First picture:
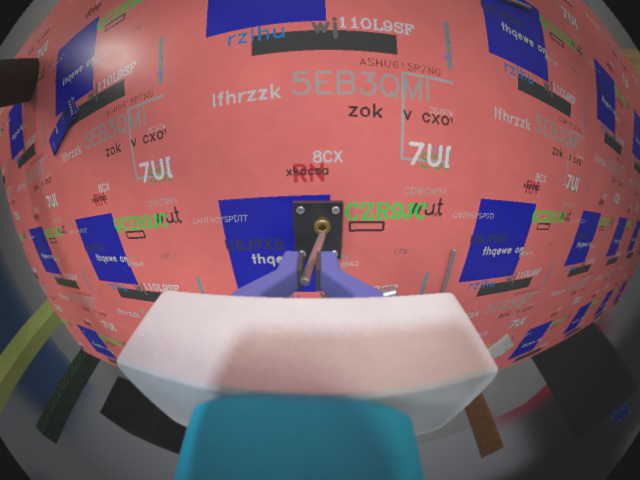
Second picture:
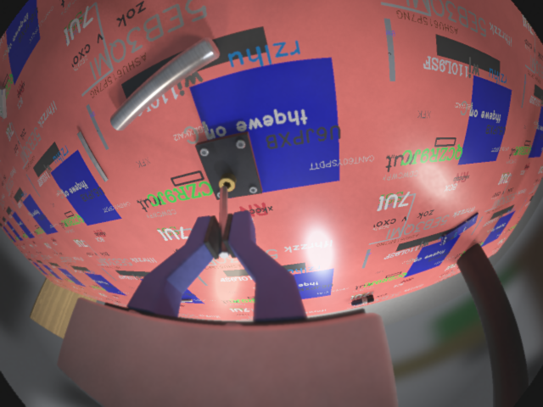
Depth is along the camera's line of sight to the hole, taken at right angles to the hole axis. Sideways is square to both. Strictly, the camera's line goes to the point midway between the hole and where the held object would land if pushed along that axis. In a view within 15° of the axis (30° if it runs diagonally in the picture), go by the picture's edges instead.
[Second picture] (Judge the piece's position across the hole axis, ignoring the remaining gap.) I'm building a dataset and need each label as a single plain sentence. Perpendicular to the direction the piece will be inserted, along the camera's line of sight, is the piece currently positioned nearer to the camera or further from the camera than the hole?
It is positioned nearer to the camera.

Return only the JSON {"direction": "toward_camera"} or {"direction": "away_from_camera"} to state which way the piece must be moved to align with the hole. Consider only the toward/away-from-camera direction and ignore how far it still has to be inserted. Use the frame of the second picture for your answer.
{"direction": "away_from_camera"}

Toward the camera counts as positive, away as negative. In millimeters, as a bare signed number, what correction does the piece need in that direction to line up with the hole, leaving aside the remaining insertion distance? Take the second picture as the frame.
-1.7

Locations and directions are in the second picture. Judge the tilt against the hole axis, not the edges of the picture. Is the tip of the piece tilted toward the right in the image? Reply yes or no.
no

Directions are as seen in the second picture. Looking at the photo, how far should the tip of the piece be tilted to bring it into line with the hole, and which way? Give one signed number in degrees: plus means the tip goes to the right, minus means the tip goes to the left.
9°

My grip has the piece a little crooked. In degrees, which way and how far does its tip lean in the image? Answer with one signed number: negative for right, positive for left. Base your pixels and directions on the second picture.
9°

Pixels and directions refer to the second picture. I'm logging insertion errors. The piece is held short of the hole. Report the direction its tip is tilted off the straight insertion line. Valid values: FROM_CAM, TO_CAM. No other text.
FROM_CAM

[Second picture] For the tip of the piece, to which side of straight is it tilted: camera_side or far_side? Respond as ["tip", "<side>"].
["tip", "far_side"]

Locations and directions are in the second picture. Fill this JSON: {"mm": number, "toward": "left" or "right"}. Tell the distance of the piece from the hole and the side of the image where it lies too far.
{"mm": 1.1, "toward": "left"}

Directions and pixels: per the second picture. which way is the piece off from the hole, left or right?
left

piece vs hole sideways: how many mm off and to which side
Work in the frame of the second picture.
1.1 mm, left
